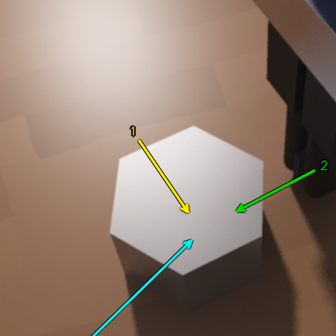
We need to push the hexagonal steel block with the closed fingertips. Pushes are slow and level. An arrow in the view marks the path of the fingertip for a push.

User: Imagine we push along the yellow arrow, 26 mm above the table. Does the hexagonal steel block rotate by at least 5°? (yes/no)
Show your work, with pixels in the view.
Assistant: The push goes from [139, 140] to [187, 212].
In the view, it goes mostly down.
The center of mass is at [191, 218].
The push's line passes through the center of mass.
Pushing down, through the center of mass, slides it with almost no turn.
Answer: no
